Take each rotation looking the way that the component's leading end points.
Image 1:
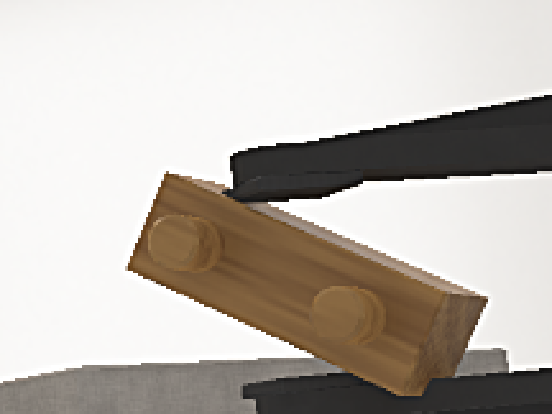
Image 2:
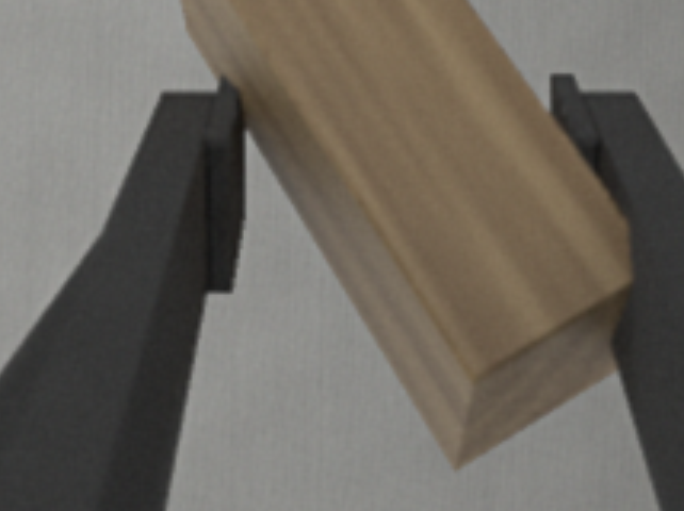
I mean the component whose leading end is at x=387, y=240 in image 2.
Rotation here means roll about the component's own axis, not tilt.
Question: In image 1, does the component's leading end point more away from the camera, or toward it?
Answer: toward
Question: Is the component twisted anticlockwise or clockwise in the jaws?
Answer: anticlockwise
